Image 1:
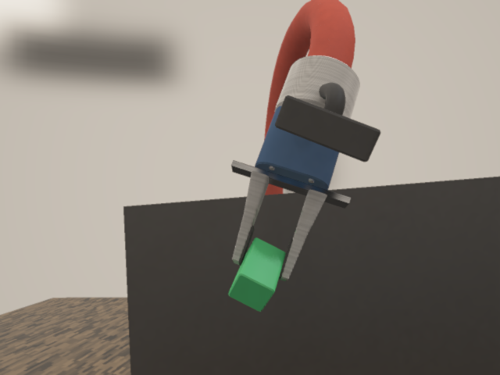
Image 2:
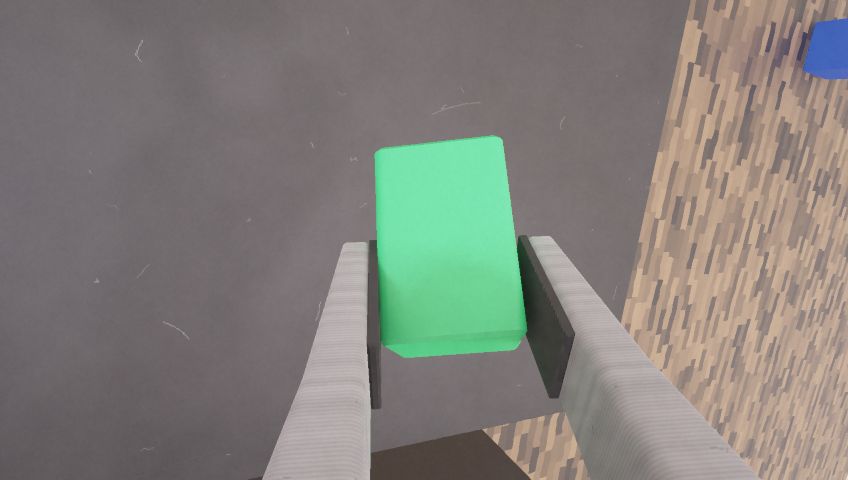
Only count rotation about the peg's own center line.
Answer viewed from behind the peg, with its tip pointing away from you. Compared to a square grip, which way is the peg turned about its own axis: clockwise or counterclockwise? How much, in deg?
Counterclockwise, 10°

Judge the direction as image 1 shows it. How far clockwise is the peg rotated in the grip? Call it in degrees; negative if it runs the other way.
+10

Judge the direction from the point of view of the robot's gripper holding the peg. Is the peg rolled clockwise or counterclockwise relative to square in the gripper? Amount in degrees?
Counterclockwise, 10°
